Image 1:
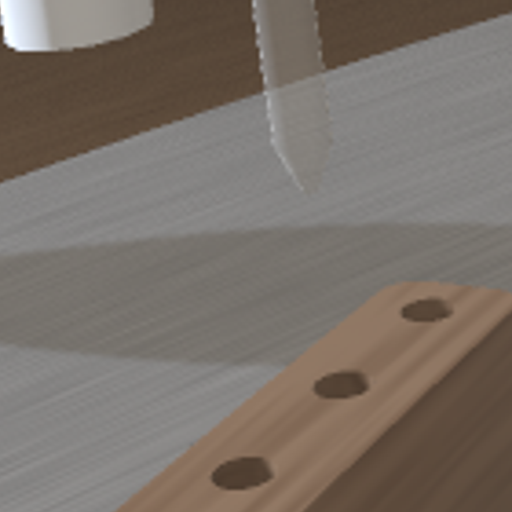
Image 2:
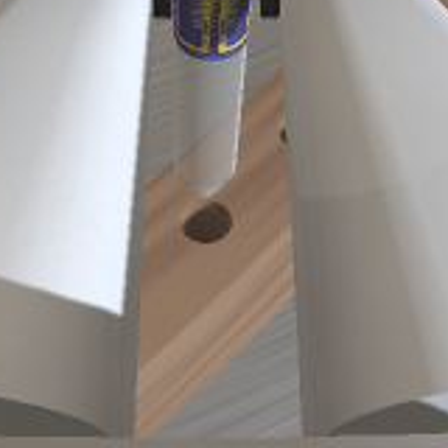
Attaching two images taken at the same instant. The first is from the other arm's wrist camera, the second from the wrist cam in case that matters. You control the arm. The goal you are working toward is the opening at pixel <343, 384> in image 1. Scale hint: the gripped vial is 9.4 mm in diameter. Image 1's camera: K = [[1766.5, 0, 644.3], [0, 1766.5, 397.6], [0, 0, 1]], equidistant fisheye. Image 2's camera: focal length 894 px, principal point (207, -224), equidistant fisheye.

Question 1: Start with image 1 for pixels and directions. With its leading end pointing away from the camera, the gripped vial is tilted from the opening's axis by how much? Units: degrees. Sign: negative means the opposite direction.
0
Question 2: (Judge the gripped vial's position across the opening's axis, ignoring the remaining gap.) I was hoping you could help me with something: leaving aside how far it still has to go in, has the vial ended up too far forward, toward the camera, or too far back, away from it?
back
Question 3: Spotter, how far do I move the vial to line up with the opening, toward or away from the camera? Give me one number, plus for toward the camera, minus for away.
+11.0 mm
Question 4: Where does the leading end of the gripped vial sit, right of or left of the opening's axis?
left
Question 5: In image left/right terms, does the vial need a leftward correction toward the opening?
No
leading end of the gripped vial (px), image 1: (310, 192)
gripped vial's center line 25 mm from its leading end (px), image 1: (288, 40)
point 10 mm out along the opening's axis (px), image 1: (335, 327)
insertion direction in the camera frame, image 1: [0.04, 0.89, 0.46]
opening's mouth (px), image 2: (206, 221)
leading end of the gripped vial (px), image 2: (203, 192)
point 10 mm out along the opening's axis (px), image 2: (206, 195)
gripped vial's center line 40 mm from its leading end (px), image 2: (211, 27)
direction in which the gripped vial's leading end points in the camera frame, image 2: [-0.03, 0.85, 0.53]
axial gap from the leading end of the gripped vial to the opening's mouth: 28.9 mm
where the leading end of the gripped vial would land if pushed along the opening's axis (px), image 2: (203, 271)
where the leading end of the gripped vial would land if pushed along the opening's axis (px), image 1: (332, 357)
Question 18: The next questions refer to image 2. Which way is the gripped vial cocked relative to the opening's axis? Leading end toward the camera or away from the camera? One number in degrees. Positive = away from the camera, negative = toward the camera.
0
